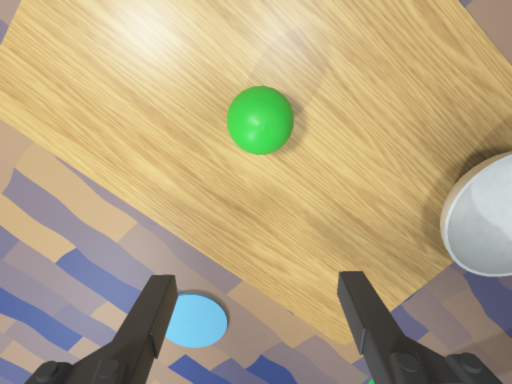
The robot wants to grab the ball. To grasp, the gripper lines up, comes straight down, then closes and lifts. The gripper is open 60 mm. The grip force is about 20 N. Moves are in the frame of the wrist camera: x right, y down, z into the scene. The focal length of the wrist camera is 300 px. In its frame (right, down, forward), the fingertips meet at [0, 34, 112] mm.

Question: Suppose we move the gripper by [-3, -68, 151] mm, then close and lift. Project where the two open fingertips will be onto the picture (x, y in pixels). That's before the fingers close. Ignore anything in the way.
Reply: [219, 153] and [287, 152]

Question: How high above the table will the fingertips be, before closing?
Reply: 32 mm

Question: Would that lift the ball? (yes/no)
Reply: no

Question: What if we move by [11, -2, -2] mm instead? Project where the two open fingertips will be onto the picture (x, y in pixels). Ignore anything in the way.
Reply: [205, 281] and [370, 277]

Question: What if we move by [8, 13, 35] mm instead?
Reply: [212, 290] and [334, 287]

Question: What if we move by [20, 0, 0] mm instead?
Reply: [230, 285] and [391, 282]

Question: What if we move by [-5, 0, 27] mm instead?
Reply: [181, 267] and [311, 264]

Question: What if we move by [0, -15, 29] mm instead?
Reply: [193, 233] and [321, 231]

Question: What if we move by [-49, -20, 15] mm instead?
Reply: [70, 226] and [212, 223]

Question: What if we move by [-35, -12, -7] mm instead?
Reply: [71, 257] and [242, 253]
